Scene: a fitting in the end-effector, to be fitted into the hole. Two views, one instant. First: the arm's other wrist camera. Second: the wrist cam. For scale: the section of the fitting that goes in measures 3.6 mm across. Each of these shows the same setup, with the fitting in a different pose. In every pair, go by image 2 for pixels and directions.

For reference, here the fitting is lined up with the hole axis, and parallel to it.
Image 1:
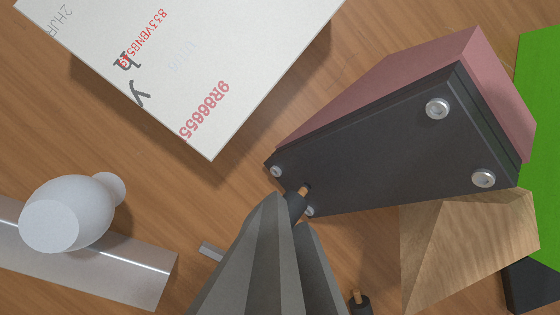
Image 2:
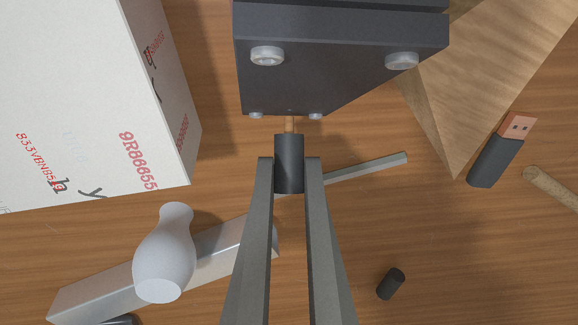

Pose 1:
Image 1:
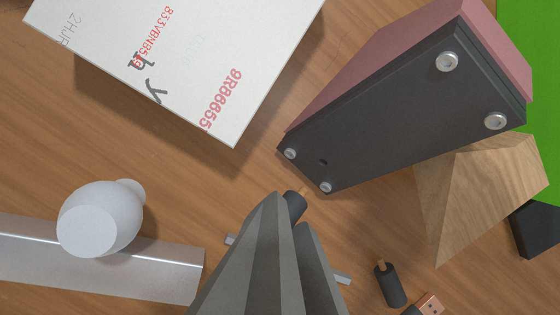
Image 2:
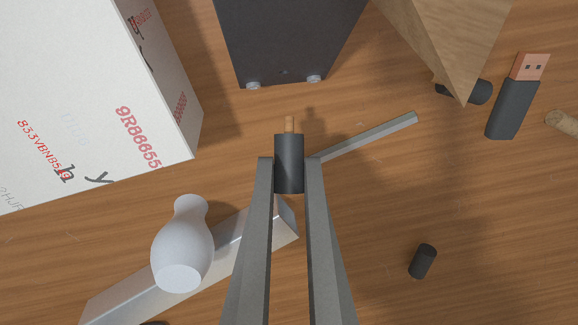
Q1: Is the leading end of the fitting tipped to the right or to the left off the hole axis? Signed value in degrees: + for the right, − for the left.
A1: 7.4

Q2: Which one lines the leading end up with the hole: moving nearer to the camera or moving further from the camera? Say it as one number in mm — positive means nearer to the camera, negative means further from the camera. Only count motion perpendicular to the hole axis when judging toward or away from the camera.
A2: 3

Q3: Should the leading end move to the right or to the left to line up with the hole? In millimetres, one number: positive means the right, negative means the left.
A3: 0
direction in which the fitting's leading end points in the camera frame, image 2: [0.00, -1.00, -0.01]
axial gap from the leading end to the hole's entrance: 15 mm

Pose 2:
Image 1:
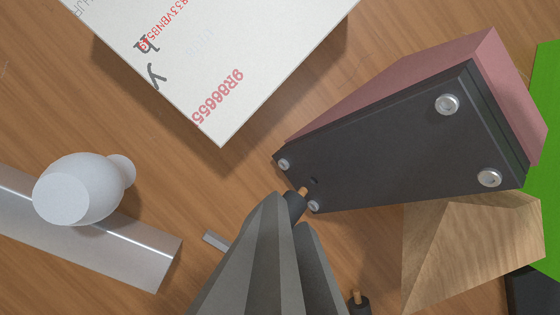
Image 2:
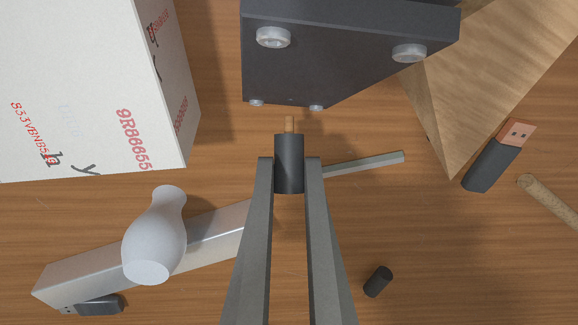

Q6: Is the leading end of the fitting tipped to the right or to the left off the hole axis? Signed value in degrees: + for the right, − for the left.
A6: -4.0

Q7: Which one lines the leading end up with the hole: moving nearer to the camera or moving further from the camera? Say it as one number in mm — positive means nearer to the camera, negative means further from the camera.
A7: 1
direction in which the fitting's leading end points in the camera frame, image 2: [0.00, -1.00, -0.01]
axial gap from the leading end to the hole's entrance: 6 mm

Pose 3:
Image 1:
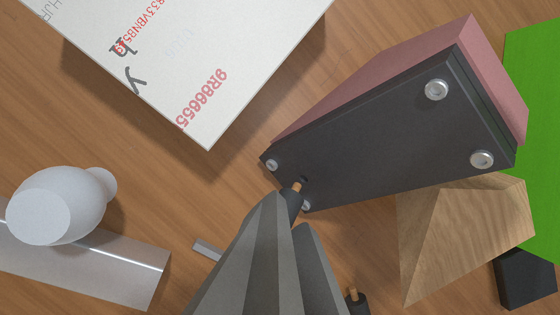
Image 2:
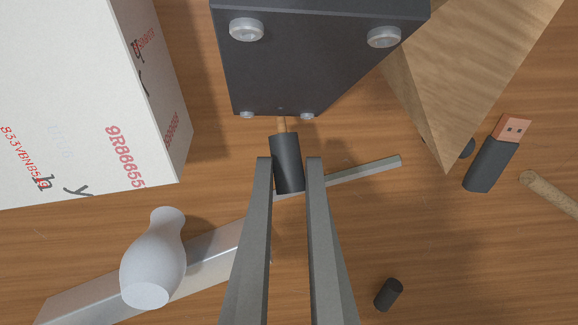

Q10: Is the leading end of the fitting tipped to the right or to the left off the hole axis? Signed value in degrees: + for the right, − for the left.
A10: -8.9

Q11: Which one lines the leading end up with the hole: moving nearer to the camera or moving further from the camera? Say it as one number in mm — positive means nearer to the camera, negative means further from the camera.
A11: 2

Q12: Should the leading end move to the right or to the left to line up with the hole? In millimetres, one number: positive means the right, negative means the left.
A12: 0
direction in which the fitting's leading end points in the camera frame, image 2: [-0.15, -0.99, 0.03]
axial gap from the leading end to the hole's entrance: 3 mm

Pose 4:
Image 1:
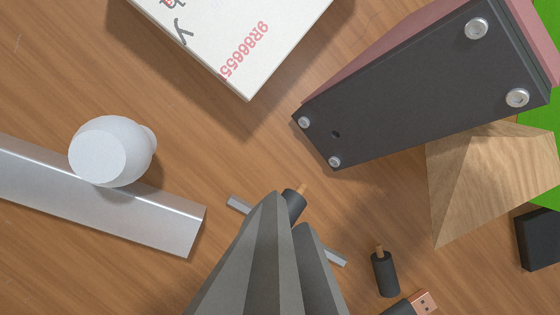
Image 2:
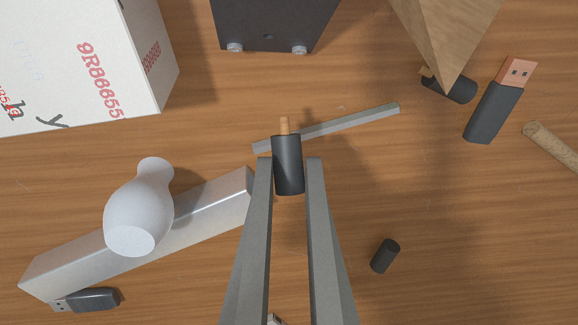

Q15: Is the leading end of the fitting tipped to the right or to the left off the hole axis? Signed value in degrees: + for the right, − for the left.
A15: -5.4

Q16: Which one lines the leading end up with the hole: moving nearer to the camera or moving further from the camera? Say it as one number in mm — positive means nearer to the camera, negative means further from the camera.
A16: 7

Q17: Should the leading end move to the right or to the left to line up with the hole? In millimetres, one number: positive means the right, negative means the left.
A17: -5
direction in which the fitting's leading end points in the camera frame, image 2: [-0.09, -0.99, -0.15]
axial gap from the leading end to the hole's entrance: 26 mm

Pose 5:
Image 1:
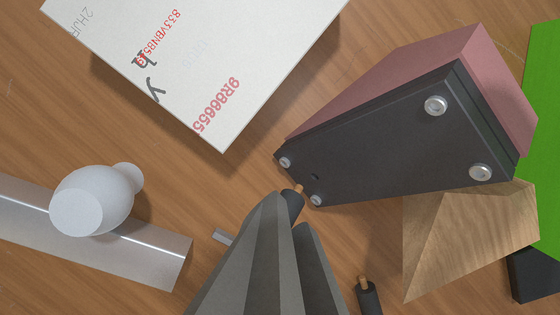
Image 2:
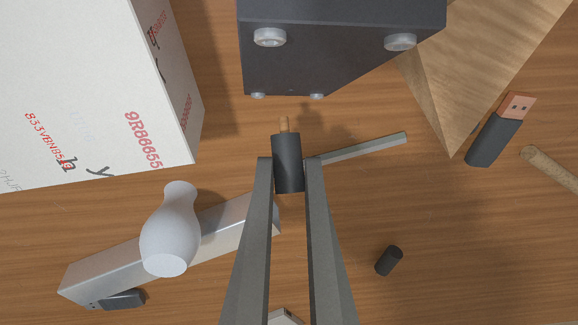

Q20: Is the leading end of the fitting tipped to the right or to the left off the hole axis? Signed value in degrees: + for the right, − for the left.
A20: -5.5

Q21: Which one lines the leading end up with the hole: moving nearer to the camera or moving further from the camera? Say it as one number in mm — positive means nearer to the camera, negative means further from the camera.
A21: -1

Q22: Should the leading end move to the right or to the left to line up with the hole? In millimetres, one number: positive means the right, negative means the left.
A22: 3
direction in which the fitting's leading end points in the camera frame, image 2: [-0.10, -0.99, 0.05]
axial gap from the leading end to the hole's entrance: 10 mm
